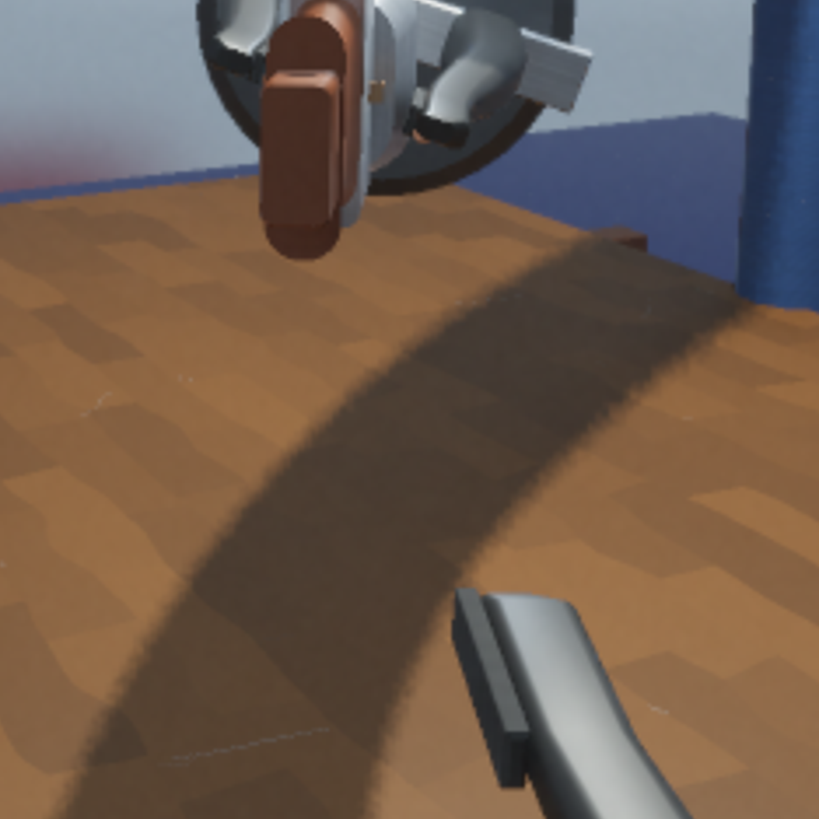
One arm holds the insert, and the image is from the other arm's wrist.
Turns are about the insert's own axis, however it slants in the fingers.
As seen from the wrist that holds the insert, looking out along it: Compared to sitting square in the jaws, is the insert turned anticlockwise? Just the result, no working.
No

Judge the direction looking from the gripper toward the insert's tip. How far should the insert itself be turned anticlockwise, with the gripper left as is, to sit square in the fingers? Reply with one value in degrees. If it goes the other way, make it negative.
+17

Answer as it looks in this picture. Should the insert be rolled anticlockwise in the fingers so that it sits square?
No
